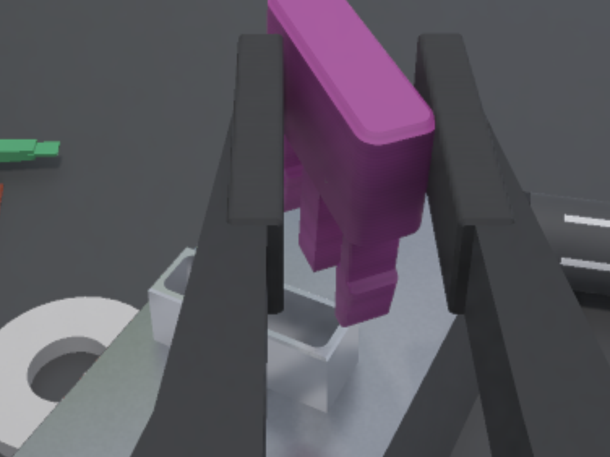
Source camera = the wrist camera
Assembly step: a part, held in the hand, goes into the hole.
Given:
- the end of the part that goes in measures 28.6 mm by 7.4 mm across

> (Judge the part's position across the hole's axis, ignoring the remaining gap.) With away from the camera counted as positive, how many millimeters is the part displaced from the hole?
-7 mm
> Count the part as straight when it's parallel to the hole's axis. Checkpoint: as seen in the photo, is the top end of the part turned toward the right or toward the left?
right
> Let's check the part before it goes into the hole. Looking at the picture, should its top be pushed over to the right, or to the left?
Left
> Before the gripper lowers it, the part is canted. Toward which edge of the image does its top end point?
Right
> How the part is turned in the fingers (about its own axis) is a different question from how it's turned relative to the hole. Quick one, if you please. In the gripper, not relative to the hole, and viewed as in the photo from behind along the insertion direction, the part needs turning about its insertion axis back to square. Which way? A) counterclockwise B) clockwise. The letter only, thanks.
B
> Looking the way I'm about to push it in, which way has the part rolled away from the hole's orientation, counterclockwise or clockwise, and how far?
Clockwise, 39.8°.
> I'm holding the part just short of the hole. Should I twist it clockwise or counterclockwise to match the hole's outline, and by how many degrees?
Counterclockwise, 39.8 degrees.
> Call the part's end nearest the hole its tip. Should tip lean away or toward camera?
toward
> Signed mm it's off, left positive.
-12 mm
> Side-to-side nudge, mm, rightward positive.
-12 mm
